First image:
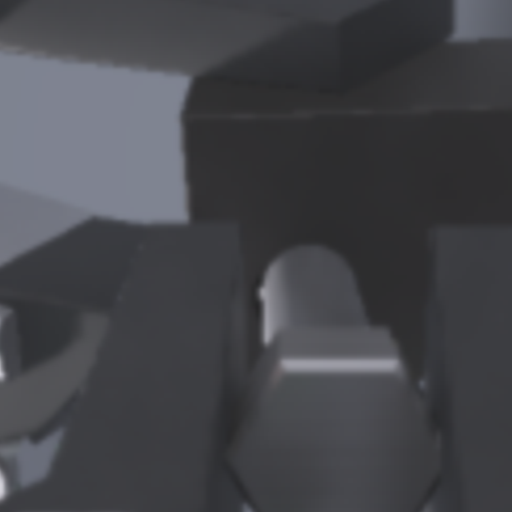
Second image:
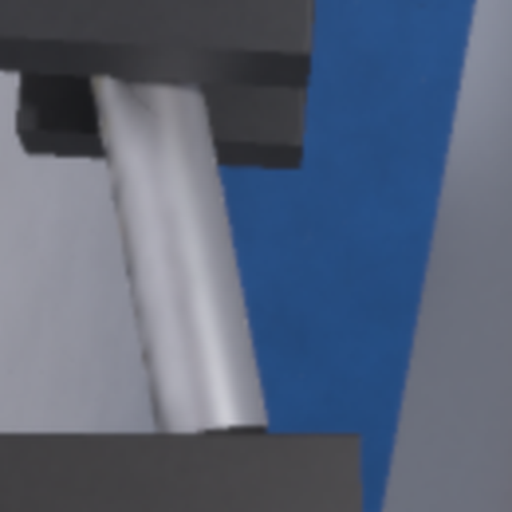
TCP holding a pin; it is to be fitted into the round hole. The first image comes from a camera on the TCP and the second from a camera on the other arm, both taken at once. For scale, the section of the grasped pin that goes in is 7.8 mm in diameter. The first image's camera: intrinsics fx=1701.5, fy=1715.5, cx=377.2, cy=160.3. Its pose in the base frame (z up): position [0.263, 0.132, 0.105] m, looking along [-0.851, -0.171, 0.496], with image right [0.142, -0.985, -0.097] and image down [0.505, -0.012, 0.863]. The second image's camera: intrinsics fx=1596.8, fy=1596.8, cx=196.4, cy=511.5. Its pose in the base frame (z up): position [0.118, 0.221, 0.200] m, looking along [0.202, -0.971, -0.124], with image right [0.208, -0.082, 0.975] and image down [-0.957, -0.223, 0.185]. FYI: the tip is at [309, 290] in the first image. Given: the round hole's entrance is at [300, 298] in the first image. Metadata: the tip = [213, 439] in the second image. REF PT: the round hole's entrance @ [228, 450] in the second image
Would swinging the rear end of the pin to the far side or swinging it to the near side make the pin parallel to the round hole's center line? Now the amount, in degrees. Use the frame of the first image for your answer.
Far side, 10°

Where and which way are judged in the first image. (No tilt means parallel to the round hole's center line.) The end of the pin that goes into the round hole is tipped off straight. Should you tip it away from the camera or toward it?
toward

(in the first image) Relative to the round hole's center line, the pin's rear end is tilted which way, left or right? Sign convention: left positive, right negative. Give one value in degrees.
-3

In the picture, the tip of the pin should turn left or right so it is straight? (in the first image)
right

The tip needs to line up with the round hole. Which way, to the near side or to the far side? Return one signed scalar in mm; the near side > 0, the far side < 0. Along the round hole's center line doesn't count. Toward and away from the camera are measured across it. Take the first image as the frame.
-1.1

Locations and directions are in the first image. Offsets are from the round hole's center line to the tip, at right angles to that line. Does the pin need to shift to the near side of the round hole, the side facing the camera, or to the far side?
far

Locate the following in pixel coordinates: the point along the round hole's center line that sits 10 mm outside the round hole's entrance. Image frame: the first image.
[297, 347]

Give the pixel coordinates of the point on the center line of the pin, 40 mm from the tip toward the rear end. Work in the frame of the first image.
[333, 432]

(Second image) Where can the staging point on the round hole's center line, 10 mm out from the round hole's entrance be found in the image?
[227, 309]

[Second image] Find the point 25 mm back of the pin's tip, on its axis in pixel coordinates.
[150, 106]

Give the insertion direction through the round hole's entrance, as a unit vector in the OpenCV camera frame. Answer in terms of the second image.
[0.01, 1.00, -0.08]

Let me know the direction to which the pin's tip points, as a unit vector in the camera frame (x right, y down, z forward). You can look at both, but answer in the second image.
[0.18, 0.97, -0.14]

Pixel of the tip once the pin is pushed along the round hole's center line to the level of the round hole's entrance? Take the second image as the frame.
[214, 451]

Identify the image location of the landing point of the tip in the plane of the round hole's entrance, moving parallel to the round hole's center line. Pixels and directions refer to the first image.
[309, 286]

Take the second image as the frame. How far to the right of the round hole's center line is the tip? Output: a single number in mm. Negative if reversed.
-1.0

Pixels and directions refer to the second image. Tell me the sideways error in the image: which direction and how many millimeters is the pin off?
Left, 1.0 mm

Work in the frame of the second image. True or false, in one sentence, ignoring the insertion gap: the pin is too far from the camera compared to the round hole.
True, it is too far from the camera.
